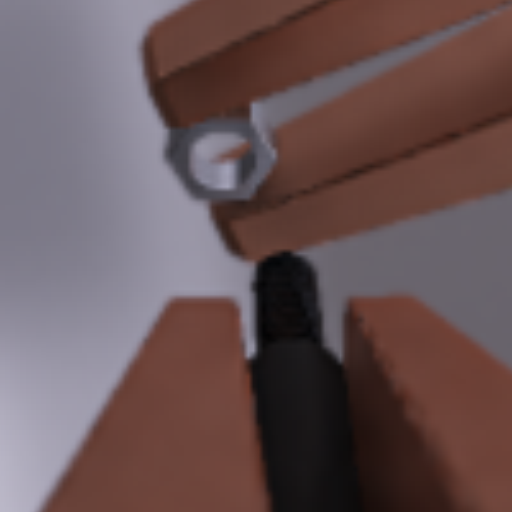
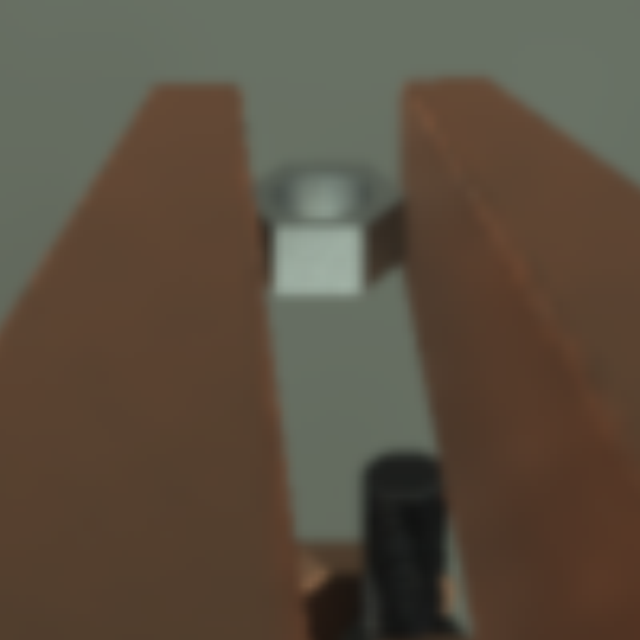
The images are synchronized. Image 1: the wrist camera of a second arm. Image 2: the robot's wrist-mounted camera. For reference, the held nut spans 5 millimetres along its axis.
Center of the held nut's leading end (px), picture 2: (323, 261)
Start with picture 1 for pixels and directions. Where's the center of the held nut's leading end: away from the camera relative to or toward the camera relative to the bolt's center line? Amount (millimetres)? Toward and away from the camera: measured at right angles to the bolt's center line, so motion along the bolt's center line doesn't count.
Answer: 3.5 mm toward
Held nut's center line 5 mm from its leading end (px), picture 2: (322, 195)
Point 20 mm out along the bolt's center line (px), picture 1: (275, 162)
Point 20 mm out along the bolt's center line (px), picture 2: (405, 217)
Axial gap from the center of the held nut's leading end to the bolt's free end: 15.0 mm
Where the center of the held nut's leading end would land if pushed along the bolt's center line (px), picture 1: (224, 248)
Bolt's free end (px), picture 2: (405, 472)
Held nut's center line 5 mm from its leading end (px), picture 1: (221, 135)
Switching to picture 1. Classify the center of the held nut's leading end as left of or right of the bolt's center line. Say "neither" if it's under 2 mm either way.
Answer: Left
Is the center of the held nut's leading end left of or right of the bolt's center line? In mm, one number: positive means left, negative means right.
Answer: 5.2
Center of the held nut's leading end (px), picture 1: (222, 161)
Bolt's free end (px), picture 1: (284, 277)
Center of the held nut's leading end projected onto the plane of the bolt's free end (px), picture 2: (327, 447)
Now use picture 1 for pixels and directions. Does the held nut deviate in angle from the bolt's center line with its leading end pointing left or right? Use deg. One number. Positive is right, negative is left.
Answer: 0
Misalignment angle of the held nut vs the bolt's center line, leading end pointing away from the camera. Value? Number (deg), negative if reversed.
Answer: 0
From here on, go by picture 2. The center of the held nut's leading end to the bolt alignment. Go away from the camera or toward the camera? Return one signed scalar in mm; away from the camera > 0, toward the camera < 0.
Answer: -3.3
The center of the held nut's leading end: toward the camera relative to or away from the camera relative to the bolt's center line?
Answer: Away
